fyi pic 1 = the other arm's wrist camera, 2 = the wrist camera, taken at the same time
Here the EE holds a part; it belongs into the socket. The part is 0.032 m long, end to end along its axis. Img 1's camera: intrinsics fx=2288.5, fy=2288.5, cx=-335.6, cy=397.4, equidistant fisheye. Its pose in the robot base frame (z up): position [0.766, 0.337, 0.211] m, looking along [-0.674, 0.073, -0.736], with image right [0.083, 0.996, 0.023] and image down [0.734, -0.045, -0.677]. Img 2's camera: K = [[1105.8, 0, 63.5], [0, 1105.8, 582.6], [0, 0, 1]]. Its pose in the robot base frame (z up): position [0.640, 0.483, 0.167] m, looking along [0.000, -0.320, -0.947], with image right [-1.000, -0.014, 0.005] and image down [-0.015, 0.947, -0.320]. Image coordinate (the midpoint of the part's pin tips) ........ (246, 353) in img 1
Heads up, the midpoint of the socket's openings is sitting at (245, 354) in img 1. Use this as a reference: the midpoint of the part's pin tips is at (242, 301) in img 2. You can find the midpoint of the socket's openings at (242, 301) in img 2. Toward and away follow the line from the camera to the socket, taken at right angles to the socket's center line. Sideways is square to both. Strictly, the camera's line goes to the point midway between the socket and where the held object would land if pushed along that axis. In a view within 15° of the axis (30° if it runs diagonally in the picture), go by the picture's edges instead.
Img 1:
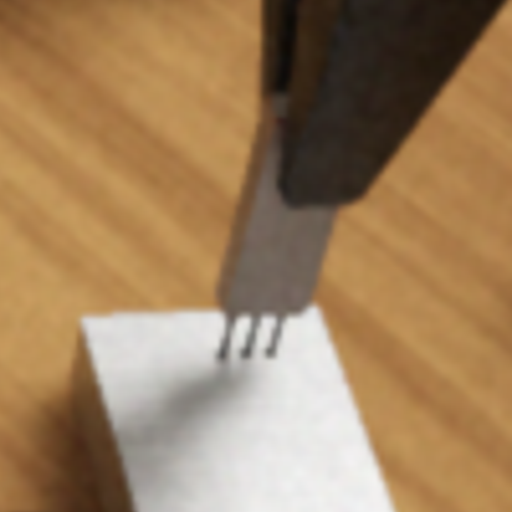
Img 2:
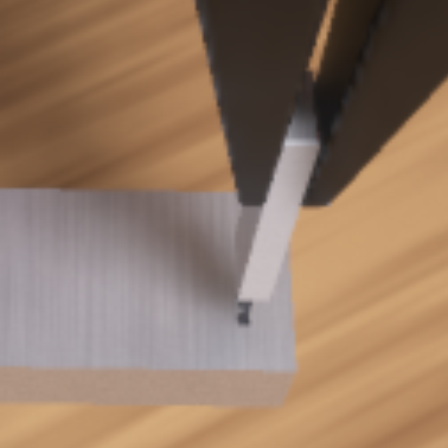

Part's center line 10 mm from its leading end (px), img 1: (267, 280)
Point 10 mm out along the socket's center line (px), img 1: (267, 281)
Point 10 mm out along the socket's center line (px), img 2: (257, 250)
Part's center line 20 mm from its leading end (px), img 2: (274, 189)
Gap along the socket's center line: 0.2 mm
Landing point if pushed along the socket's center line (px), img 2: (242, 302)
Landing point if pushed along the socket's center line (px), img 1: (246, 354)
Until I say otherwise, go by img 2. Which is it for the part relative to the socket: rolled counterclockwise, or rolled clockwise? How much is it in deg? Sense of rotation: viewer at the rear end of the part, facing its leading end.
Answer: 0°
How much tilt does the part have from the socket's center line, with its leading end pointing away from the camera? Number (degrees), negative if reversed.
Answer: 0
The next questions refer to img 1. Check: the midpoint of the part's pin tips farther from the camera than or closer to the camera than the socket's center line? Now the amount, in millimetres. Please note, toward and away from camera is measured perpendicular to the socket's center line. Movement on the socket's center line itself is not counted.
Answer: 0.1 mm closer
